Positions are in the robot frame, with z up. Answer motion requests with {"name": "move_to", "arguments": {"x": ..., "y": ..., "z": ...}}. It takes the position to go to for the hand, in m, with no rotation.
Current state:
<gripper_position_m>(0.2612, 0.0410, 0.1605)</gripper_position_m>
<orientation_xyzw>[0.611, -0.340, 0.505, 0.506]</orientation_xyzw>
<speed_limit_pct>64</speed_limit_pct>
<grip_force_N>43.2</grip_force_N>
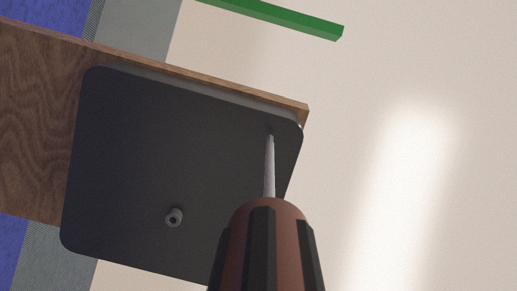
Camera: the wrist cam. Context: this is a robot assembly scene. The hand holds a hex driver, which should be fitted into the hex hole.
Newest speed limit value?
64%
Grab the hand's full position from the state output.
(0.2612, 0.0410, 0.1605)
